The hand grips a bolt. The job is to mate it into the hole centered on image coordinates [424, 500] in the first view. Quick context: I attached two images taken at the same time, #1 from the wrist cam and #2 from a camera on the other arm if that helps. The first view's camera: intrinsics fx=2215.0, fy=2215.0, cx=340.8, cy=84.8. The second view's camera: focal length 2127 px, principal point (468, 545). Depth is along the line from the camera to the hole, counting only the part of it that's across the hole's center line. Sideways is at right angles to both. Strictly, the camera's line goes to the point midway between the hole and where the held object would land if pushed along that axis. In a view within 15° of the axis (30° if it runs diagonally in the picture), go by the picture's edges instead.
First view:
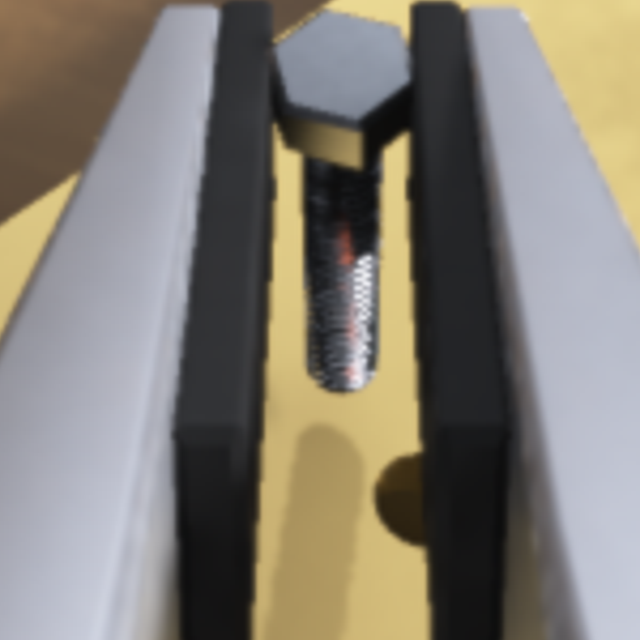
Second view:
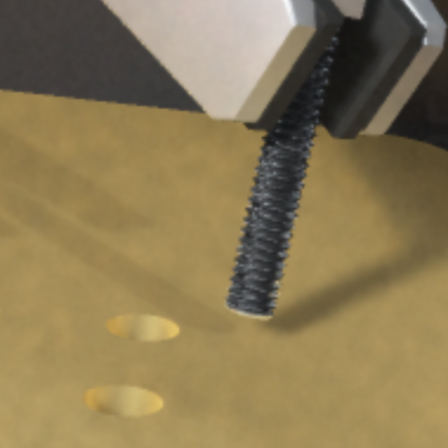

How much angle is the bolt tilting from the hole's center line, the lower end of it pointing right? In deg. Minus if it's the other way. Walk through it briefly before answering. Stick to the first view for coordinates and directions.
Lower end at (341, 364)
20 mm back along its center line: (341, 147)
If it were straight, that would be at (419, 154)
The difference has a component of 73.6 px left
At about 21.46 px/mm, that's 73.6 / 21.46 = 3.4 mm
Its back end leans asin(3.4 / 20) = 10° that way, so its lower end points right
Final answer: +10

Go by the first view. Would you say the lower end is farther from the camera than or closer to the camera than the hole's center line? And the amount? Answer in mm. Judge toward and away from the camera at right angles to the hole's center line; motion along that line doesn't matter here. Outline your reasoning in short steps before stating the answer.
The first view: lower end at (341, 364), hole at (424, 500)
The second view: lower end at (248, 311), hole at (142, 327)
Let g be the gap along the axis, d the offset away from the first view's camera, and s the offset to the right in the first view
s ≈ -6.9 mm
In the first view it looks 4.5 mm out along the axis: 0.48 g + 0.87 d + 0.05 s = 4.5
In the second view it looks 1.8 mm out along the axis: 0.93 g - 0.34 d - 0.12 s = 1.8
Solving: g = 2.6 mm, d = 4.2 mm
Final answer: 4.2 mm farther
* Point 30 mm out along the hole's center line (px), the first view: (572, 189)
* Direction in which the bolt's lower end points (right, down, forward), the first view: [0.00, 0.60, 0.80]
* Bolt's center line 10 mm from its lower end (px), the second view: (278, 183)
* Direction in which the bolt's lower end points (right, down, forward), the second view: [-0.25, 0.92, 0.31]
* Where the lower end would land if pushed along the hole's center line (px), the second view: (246, 342)
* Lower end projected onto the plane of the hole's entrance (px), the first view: (333, 387)

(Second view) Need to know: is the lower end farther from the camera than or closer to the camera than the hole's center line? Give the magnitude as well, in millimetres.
1.4 mm closer
